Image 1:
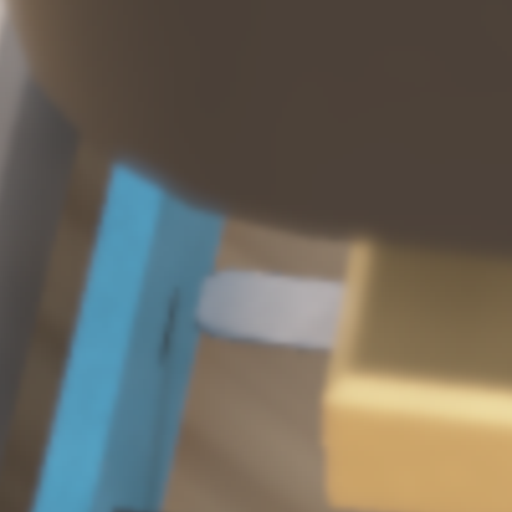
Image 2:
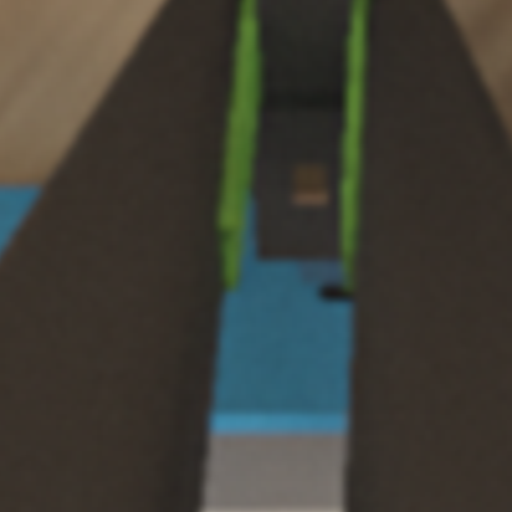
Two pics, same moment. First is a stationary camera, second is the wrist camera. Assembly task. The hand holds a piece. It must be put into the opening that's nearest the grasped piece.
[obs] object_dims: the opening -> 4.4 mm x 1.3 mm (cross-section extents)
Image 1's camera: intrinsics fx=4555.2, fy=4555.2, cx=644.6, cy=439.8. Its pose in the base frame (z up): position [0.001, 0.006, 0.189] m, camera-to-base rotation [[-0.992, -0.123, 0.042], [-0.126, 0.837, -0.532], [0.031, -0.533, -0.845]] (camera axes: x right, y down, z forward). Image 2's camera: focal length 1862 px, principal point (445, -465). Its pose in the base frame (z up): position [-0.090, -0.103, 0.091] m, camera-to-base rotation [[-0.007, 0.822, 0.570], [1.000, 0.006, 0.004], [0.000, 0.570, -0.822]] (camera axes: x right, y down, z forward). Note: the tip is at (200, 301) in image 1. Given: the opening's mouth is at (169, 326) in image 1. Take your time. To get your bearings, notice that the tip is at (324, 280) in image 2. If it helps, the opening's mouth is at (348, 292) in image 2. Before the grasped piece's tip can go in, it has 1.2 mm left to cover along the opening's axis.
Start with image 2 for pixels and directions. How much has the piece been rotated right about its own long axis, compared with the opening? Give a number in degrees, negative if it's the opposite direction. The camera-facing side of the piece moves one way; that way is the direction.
0
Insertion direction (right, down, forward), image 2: [-0.01, 0.82, 0.57]
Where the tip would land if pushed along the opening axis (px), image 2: (324, 289)
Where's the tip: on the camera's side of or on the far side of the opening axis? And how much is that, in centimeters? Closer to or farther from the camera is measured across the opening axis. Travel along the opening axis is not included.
0.04 cm to the far side
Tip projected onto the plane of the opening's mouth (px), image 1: (176, 298)
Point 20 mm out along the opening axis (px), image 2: (341, 115)
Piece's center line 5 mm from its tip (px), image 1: (306, 314)
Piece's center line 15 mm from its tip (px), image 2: (315, 148)
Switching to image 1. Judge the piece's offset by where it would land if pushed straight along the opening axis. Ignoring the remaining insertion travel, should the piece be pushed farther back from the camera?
No.
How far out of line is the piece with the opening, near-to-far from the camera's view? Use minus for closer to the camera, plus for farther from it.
+1.1 mm
